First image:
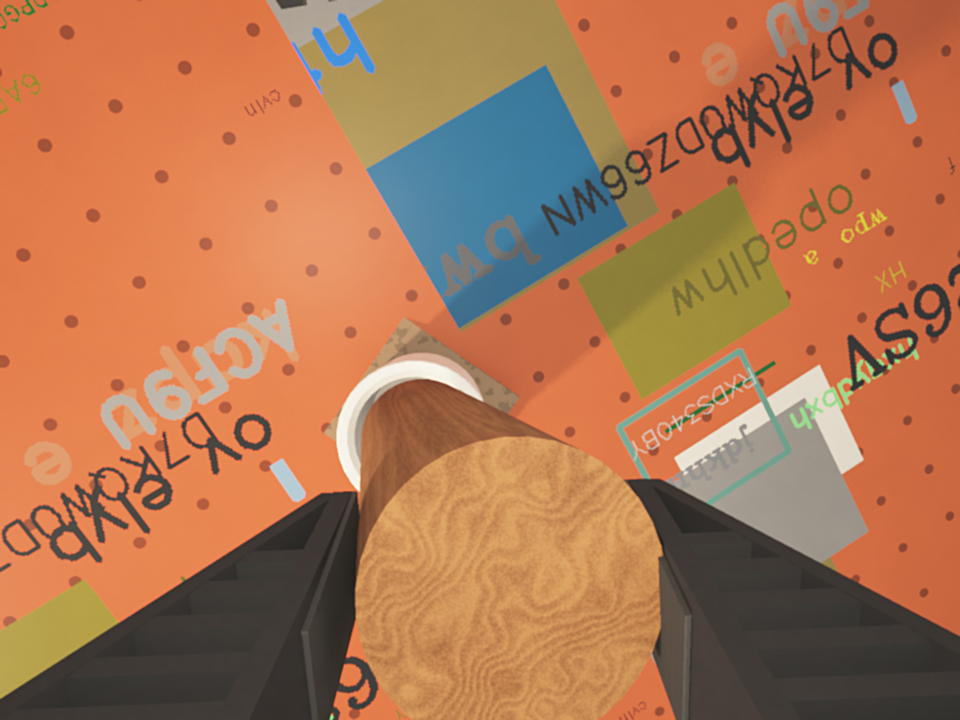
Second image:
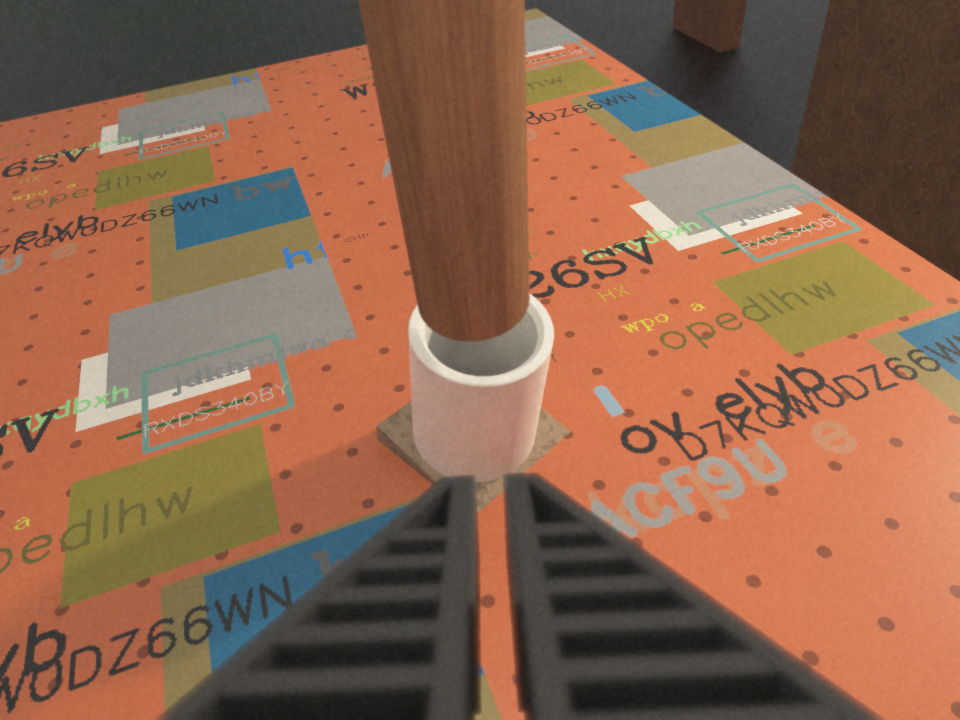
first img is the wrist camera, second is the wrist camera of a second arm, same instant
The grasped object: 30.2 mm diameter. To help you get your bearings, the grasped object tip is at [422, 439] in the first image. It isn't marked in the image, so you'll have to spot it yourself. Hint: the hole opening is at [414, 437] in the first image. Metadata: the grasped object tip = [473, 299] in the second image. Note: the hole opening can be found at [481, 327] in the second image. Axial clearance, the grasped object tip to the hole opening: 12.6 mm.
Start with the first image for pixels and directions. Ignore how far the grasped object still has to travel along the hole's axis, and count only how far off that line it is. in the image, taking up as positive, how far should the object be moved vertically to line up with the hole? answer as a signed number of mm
-2 mm

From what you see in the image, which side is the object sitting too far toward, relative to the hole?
The right

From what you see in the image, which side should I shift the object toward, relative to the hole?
The left

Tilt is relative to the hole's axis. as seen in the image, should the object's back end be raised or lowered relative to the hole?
it should be lowered.

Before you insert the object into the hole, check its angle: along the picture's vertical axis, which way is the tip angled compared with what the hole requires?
Down

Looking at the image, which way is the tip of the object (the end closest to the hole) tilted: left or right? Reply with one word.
left

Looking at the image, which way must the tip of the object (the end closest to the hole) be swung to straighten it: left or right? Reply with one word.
right

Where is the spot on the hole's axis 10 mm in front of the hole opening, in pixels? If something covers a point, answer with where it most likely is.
[412, 443]

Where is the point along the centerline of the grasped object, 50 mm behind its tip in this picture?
[442, 471]

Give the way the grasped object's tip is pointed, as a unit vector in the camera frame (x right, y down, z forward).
[-0.15, -0.02, 0.99]

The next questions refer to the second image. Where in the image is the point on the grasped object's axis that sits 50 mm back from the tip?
[456, 136]

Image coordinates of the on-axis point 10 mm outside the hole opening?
[483, 303]

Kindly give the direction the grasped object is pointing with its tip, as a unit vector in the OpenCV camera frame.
[0.07, 0.63, 0.77]

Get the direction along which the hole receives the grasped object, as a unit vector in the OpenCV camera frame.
[-0.05, 0.64, 0.77]

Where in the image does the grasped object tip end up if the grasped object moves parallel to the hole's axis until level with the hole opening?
[471, 330]

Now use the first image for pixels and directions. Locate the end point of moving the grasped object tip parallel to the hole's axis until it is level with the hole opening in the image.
[424, 431]

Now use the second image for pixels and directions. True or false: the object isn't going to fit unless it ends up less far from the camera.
False

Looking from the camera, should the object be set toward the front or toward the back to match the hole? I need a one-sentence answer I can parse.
It should be set toward the back.
